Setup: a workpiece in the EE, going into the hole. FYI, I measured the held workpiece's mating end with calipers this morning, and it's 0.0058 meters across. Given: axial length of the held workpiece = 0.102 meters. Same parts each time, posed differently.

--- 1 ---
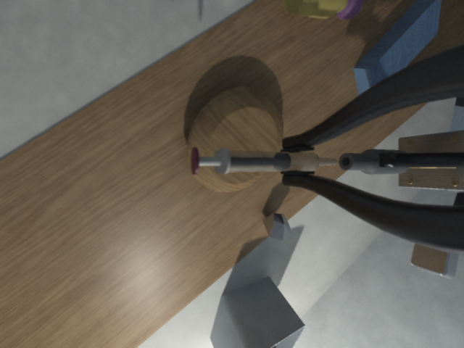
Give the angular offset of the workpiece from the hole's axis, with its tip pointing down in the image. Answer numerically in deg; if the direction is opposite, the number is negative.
0

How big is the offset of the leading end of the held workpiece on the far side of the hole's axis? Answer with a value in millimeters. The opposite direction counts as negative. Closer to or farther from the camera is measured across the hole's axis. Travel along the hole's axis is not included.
0.0
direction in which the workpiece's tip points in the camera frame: [0.93, -0.02, 0.38]
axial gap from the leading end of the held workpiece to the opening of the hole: 10.8 mm

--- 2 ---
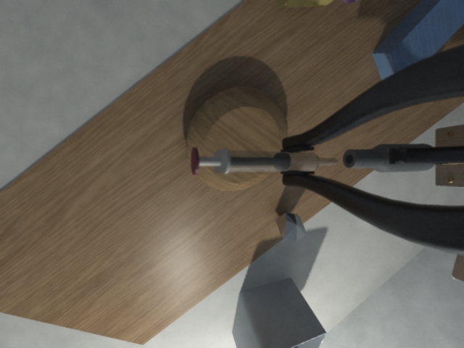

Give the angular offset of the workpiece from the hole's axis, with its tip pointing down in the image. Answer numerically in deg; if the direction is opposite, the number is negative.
+1

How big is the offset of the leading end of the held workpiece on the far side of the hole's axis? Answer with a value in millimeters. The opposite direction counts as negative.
+9.3
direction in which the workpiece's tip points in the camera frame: [0.93, -0.02, 0.38]
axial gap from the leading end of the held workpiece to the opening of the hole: 3.8 mm
